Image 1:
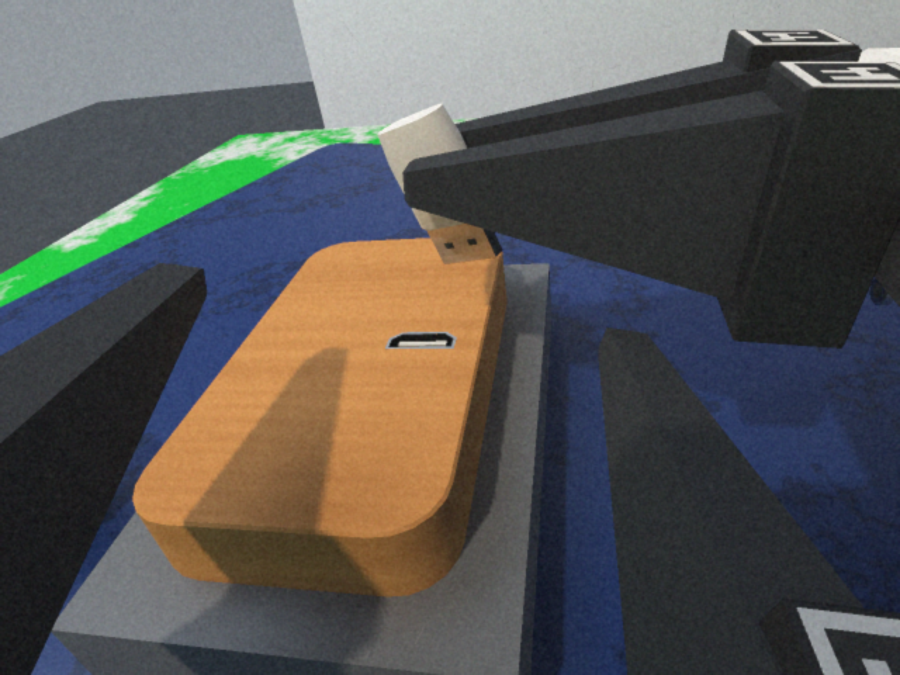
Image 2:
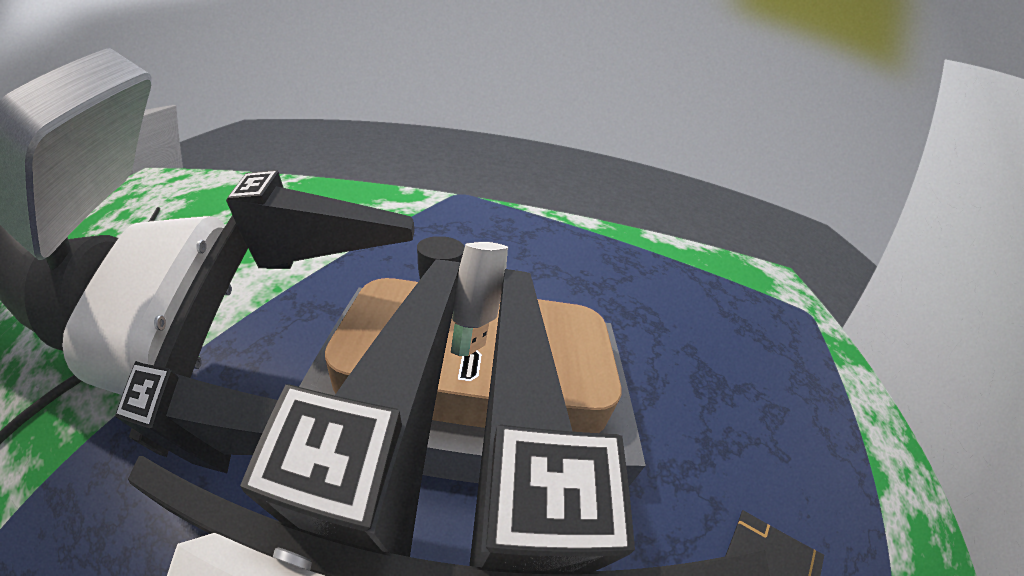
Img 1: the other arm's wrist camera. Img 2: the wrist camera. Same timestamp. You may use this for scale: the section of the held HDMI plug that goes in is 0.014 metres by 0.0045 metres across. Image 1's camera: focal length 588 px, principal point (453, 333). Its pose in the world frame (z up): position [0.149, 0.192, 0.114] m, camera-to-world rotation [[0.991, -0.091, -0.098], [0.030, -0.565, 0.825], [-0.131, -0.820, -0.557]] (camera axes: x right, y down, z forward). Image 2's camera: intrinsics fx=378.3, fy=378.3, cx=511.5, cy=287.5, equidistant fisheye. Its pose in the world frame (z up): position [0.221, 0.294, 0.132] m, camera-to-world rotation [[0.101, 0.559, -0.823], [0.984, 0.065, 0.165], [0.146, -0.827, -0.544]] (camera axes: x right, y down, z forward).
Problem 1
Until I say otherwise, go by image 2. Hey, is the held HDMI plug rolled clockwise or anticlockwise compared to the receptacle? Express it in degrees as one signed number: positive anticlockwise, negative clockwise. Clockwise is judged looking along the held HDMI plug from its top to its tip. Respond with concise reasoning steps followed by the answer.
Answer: Across its tip, its midline runs from (463, 345) to (477, 351)
Matched to the receptacle, that would run from (462, 347) to (478, 349)
So it's rolled about 25° clockwise
=> -25
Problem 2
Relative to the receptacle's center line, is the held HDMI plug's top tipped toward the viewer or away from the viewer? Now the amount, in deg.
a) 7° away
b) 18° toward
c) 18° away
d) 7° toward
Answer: c
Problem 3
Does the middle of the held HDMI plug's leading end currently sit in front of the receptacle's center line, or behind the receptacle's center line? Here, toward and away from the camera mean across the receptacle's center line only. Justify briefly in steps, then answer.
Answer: Image 2: tip at (470, 348), receptacle at (470, 363)
Image 1: tip at (475, 255), receptacle at (421, 340)
Let g be the gap along the axis, d the offset away from image 2's camera, and s the offset to the right in image 2
s ≈ -0.6 mm
In image 2 it looks 4.3 mm out along the axis: 0.7 g + 0.71 d = 4.3
In image 1 it looks 14.0 mm across the axis (right is positive): -0.96 d + 0.27 s = 14.0
Solving: g = 21.1 mm, d = -14.8 mm
=> in front
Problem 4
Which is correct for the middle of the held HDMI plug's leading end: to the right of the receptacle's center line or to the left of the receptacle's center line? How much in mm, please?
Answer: left, 0.6 mm
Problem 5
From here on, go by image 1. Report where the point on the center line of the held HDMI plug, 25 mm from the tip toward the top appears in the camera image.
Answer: (419, 142)
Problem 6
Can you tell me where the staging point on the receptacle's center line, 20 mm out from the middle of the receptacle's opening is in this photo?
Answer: (406, 263)
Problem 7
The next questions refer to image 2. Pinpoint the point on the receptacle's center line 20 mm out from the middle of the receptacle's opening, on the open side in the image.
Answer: (475, 319)
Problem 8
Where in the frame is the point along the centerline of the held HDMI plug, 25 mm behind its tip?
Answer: (484, 262)
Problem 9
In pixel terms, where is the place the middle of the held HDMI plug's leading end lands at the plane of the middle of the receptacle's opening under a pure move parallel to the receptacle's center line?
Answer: (465, 395)
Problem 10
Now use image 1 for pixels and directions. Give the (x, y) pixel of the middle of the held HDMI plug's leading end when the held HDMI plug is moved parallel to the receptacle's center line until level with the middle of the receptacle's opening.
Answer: (485, 339)
